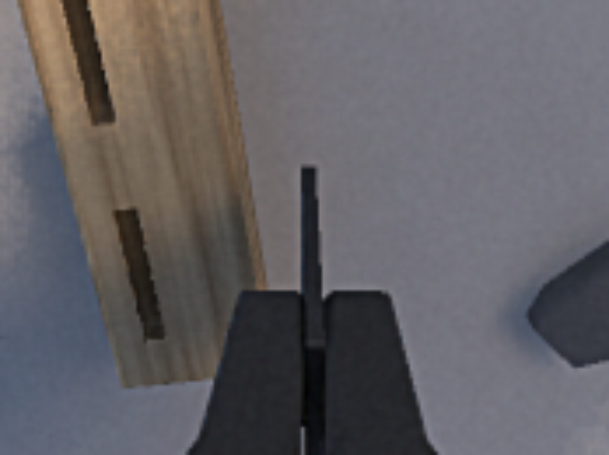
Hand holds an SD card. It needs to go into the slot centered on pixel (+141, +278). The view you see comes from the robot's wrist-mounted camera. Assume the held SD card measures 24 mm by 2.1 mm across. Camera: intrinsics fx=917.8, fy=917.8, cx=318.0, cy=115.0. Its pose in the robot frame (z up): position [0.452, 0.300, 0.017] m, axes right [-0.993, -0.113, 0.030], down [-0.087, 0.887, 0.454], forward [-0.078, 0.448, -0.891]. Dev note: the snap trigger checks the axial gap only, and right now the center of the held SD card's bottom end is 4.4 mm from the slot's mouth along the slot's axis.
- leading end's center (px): (307,227)
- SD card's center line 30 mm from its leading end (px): (314,397)
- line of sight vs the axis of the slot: 38°
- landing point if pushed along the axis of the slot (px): (307,211)
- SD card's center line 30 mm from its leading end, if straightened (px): (312,368)
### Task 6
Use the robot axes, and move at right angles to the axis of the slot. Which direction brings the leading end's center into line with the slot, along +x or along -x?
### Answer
+x
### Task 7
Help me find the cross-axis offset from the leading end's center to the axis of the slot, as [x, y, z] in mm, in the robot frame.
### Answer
[24.8, 14.9, 0.0]
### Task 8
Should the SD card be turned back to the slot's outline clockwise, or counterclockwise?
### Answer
counterclockwise
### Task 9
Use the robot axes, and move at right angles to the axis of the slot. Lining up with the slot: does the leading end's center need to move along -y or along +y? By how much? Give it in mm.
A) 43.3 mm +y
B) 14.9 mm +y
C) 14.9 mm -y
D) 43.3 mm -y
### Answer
B
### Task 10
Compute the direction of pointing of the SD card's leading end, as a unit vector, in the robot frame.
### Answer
[0.03, -0.16, -0.99]
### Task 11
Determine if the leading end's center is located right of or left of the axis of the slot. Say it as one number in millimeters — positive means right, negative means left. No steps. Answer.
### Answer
24.4
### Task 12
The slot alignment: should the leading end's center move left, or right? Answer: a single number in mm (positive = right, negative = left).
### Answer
-24.4
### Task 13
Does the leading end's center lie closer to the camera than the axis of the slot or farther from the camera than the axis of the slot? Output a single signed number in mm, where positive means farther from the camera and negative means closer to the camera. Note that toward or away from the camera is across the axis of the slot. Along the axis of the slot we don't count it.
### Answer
-15.5
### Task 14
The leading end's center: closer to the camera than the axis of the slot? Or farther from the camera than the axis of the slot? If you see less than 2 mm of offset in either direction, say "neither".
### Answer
closer
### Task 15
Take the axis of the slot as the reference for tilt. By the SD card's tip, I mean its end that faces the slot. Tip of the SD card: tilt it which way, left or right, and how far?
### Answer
2° to the right
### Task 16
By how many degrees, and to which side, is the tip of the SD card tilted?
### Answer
2° to the left
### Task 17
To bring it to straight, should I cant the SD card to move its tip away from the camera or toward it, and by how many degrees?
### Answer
Tip away from the camera, 9°
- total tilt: 10°
